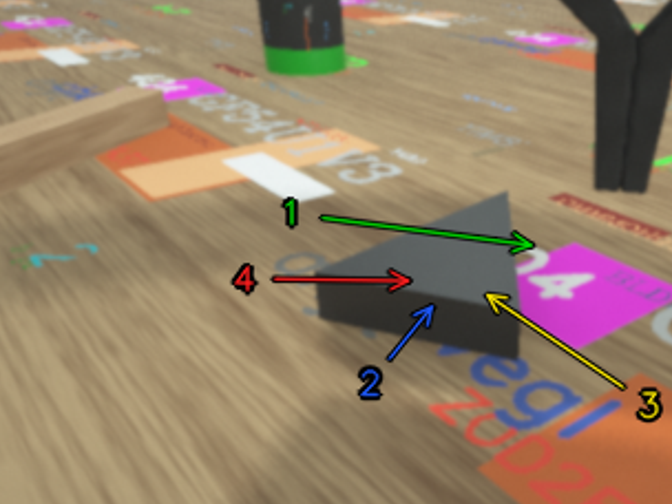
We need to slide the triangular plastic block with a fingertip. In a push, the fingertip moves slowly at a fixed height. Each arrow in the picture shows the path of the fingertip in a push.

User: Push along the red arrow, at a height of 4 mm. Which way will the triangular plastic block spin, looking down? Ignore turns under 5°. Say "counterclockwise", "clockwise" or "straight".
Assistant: counterclockwise
